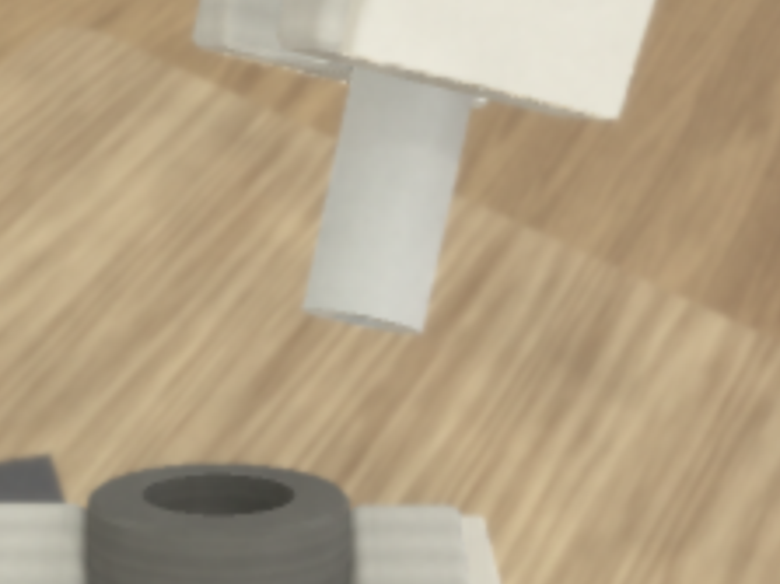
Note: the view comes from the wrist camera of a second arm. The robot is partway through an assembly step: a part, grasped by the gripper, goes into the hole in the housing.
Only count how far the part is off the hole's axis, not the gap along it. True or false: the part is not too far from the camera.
False
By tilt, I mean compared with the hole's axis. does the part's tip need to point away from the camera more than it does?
yes
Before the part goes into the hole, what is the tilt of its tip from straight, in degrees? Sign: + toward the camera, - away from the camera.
+14°
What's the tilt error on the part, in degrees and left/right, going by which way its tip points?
11° left
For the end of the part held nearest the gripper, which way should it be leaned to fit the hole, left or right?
left
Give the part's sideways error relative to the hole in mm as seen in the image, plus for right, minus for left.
+9.6 mm
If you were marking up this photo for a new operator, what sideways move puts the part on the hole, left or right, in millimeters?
Left, 9.6 mm
